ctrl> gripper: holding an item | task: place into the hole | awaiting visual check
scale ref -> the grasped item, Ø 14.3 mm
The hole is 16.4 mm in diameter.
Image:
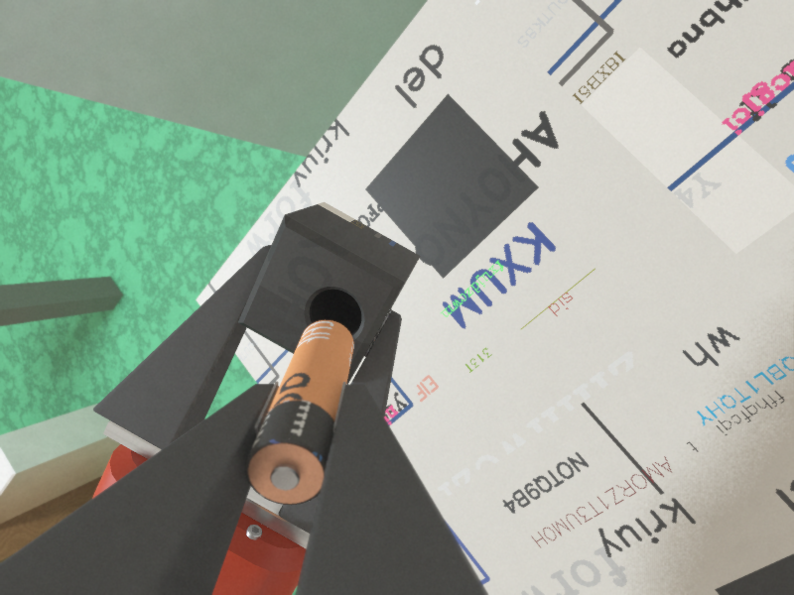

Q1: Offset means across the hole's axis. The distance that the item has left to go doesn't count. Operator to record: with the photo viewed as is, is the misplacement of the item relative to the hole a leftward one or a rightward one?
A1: Rightward

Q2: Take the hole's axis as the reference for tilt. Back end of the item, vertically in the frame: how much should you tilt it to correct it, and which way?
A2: 3.9°, up

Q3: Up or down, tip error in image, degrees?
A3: Up 3.9°

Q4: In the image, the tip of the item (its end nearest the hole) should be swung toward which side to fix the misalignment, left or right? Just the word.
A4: right

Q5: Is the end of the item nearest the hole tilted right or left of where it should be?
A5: left

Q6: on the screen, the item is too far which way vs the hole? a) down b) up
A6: a

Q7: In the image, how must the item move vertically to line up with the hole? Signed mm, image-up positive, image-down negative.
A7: +3 mm
